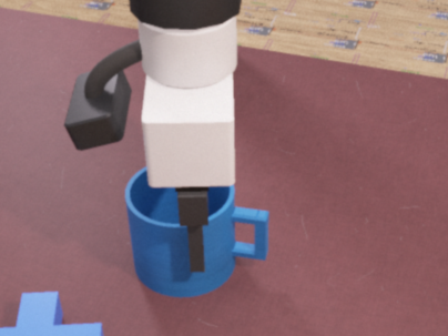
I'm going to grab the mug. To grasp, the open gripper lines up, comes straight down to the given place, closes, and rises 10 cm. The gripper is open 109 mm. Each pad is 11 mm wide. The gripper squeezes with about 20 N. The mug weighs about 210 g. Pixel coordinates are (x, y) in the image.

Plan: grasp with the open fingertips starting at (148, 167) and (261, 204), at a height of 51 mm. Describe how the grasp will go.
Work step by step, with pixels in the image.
Way in: clear.
The fingers overlap it by 25 mm from their tips.
They only catch its edge, so the first finger pushes it aside.
Answer: A finger catches its edge, and pushes it aside.
